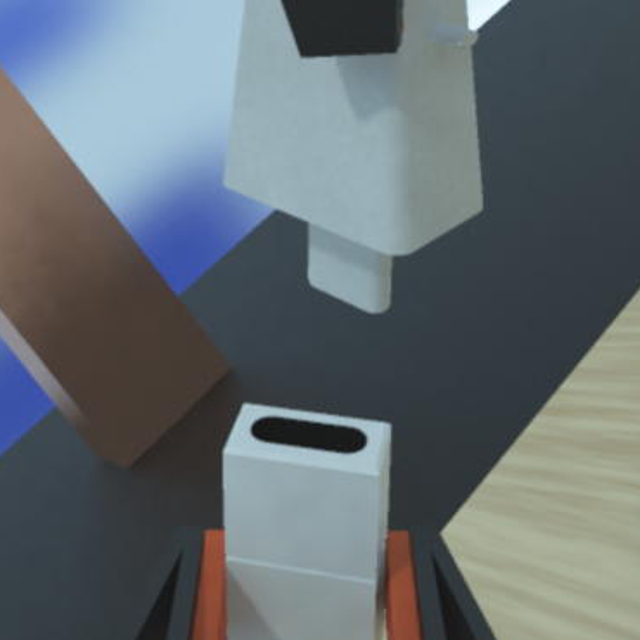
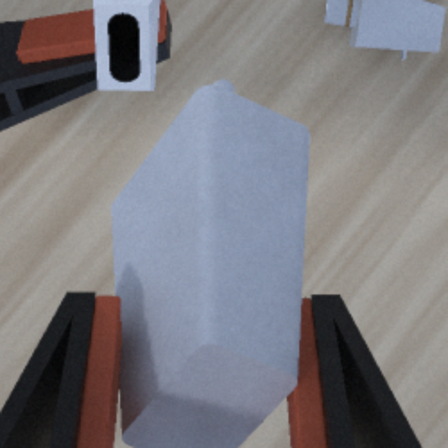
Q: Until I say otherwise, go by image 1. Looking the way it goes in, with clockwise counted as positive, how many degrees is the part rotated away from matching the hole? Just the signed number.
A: +30
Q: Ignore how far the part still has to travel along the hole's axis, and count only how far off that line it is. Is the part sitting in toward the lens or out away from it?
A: out
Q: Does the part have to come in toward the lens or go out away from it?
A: in
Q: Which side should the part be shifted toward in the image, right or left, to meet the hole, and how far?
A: Left, 3 mm
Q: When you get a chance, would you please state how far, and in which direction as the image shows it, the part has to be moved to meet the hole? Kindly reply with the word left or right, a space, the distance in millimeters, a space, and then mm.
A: left 3 mm
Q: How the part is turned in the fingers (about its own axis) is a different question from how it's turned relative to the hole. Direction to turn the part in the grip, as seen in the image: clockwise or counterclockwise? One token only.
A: counterclockwise
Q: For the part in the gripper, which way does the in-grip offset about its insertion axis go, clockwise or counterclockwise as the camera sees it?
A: clockwise
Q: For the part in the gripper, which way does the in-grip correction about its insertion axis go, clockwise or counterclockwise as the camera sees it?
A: counterclockwise
